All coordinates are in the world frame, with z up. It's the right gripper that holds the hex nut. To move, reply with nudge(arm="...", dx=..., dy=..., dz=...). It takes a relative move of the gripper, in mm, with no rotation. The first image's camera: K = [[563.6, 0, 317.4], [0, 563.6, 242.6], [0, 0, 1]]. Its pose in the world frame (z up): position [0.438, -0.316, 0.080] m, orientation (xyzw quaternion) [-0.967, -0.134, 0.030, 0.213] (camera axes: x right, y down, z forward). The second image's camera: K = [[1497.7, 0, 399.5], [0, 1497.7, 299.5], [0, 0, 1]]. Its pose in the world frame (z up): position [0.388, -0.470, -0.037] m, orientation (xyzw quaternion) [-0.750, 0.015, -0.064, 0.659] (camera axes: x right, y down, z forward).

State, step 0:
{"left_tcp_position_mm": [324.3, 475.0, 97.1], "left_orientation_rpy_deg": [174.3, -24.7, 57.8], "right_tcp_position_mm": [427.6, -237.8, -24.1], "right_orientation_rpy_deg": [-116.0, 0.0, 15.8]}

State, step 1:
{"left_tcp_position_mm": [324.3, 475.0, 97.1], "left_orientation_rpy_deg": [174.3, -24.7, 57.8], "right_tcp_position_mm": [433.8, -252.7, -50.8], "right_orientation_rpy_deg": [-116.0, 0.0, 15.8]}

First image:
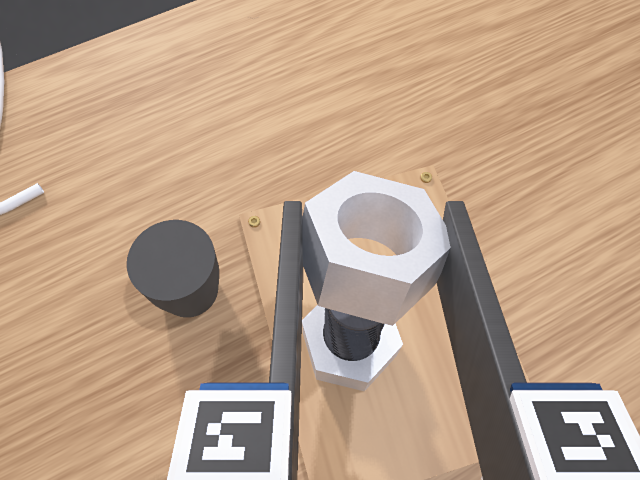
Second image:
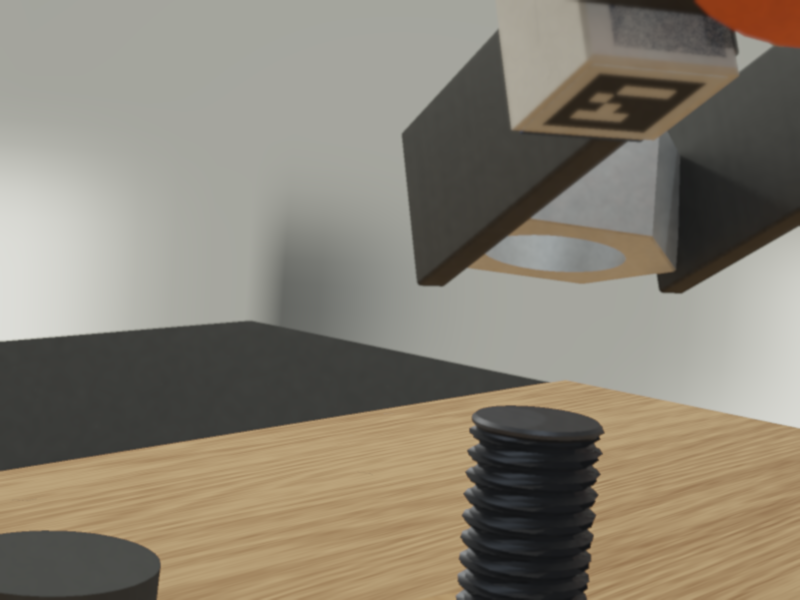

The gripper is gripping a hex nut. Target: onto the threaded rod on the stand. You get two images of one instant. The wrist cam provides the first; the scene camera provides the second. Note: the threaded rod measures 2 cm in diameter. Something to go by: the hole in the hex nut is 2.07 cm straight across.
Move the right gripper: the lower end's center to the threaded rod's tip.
nudge(arm="right", dx=-0.2, dy=-0.1, dz=-24.1)
